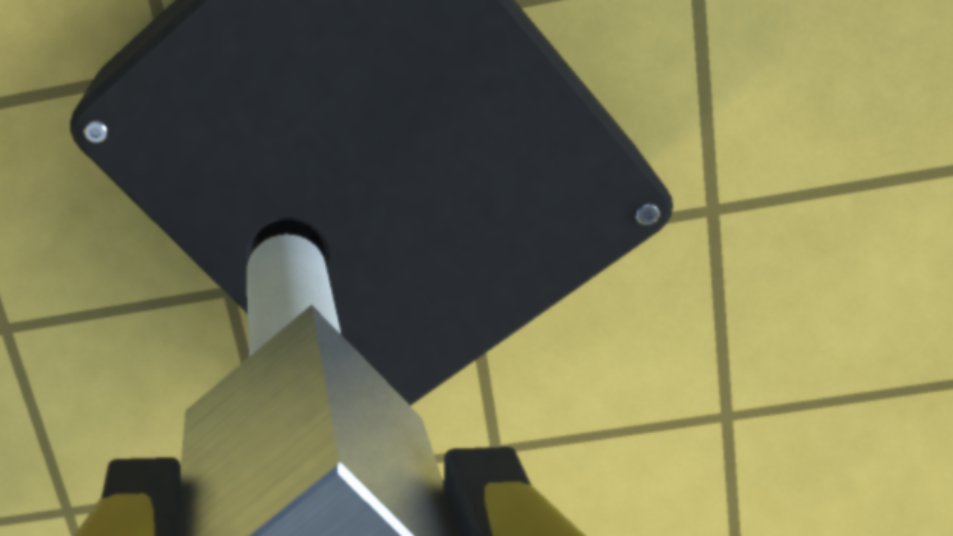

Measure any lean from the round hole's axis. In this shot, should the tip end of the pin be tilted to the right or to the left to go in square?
It should be tilted to the right.

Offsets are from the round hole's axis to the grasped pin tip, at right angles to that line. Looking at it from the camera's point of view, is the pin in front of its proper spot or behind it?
front

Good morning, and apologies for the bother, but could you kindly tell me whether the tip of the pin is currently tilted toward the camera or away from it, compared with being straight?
Away
